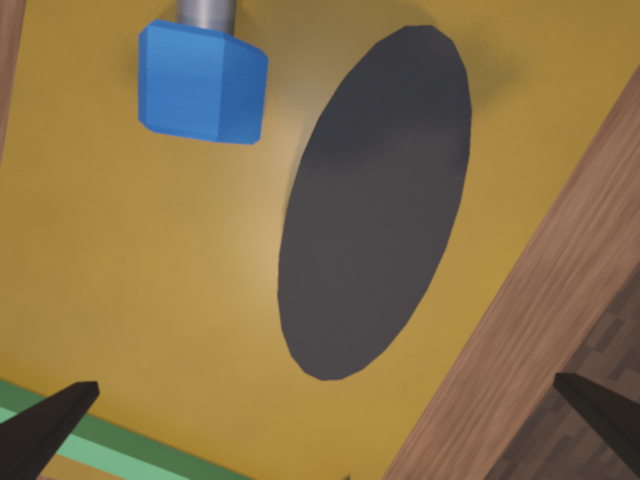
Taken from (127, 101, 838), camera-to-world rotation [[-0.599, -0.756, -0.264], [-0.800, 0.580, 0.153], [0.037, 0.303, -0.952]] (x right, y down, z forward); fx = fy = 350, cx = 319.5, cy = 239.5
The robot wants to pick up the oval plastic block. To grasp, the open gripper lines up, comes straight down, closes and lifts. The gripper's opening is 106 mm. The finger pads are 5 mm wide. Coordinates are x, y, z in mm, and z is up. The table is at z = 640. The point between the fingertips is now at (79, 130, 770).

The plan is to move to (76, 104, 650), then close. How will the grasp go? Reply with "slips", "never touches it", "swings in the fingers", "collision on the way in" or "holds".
holds

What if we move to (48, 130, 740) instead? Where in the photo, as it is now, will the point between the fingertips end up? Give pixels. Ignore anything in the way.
(380, 381)

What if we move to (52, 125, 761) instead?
(401, 411)
